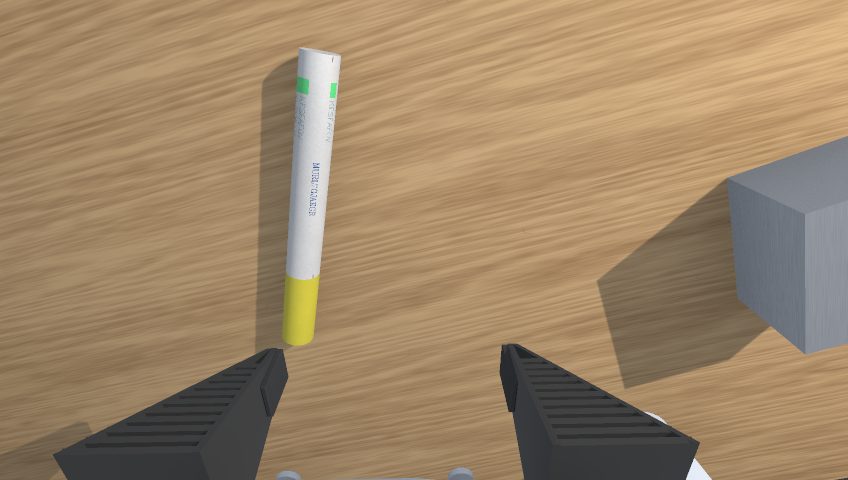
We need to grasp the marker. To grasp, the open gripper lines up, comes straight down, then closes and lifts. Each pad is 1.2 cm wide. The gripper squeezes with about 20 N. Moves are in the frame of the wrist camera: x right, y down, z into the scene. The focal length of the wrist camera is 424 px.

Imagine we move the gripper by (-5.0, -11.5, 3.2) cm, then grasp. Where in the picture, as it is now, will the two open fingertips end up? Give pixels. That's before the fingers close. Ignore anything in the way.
(187, 49) and (360, 46)

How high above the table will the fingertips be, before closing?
0.4 cm

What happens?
It's held firmly, and lifts cleanly.
